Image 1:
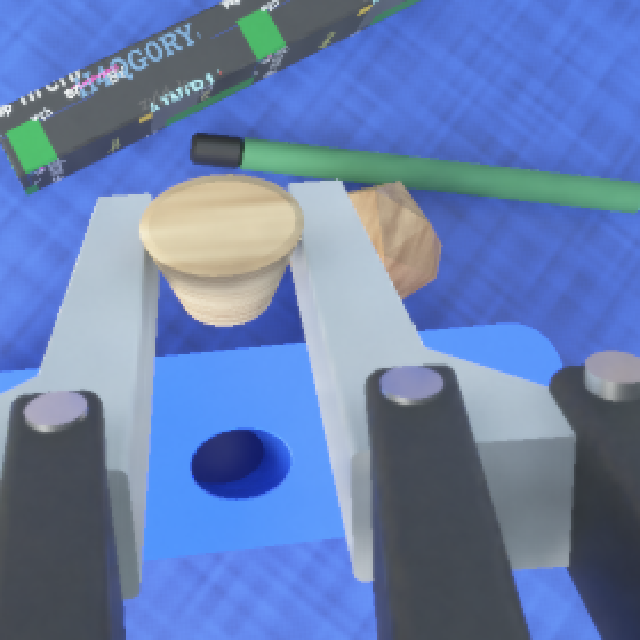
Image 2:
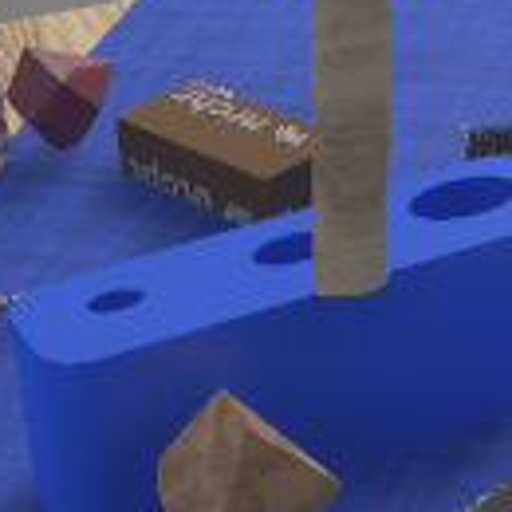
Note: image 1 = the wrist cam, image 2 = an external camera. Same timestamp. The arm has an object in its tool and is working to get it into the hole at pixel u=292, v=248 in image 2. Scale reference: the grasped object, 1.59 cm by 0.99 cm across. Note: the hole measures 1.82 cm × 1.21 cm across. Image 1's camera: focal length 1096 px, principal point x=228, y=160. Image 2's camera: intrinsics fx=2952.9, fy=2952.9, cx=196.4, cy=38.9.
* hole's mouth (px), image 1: x=241, y=463
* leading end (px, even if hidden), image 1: x=227, y=298
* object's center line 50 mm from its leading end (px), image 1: x=225, y=270
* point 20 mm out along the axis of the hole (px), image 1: x=254, y=469
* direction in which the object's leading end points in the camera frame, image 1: [0.00, 0.20, 0.98]
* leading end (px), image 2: x=350, y=287
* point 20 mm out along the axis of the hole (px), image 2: x=284, y=164
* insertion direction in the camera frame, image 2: [0.10, 0.90, 0.42]
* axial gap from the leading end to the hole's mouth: 5 mm
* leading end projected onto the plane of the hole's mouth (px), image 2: x=352, y=307
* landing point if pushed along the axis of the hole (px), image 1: x=224, y=300
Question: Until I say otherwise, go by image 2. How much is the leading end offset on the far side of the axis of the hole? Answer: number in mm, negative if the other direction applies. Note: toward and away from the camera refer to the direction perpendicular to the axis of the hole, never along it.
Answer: -27
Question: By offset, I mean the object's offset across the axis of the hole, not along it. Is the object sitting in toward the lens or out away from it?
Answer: in
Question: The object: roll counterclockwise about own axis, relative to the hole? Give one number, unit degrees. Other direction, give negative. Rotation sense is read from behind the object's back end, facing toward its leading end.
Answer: -2
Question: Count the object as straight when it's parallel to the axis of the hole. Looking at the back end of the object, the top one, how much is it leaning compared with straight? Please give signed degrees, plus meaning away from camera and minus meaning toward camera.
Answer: +3°
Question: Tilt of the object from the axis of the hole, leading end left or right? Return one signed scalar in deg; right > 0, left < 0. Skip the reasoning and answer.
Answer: -5
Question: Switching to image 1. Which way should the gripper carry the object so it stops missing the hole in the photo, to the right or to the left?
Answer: It should carry it to the right.
